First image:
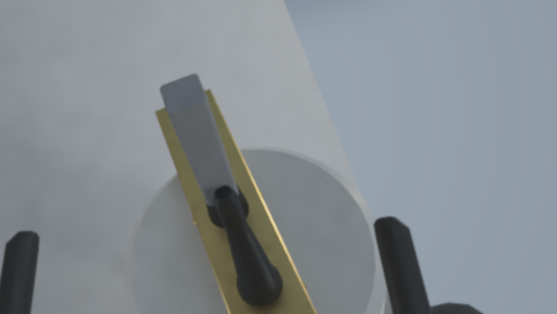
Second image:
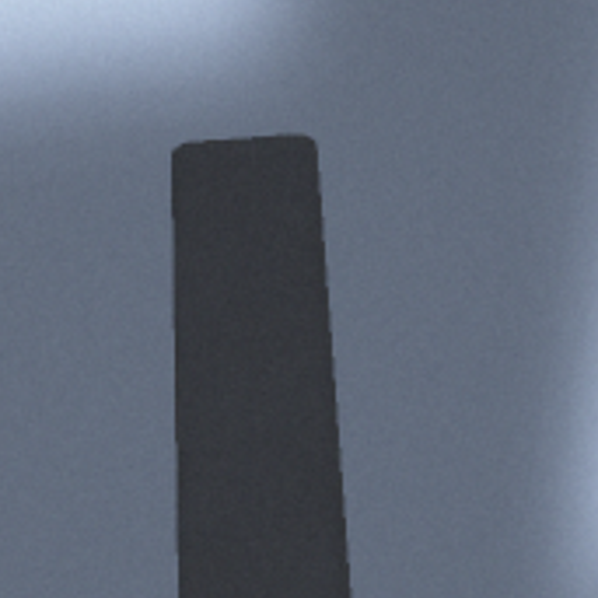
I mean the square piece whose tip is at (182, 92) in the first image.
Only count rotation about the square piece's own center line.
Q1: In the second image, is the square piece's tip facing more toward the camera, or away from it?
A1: away
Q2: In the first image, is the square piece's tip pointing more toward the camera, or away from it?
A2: toward
